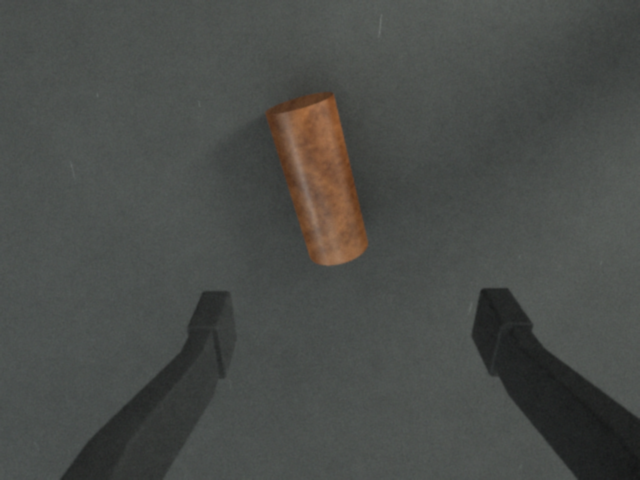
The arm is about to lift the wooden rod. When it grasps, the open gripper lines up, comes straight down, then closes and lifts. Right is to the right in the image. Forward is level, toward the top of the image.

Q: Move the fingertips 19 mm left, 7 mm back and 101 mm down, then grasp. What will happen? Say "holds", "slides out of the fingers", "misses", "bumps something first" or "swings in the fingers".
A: holds

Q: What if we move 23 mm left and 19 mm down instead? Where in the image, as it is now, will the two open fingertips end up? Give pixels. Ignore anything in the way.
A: [182, 284] and [397, 281]

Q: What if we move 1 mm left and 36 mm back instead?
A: [242, 392] and [456, 390]

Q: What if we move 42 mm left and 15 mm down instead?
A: [128, 290] and [347, 288]

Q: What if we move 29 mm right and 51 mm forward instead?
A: [319, 172] and [609, 168]

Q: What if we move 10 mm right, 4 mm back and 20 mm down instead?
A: [270, 292] and [482, 290]

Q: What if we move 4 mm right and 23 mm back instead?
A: [250, 367] and [474, 365]

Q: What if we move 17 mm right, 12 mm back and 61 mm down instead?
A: [294, 255] and [464, 253]
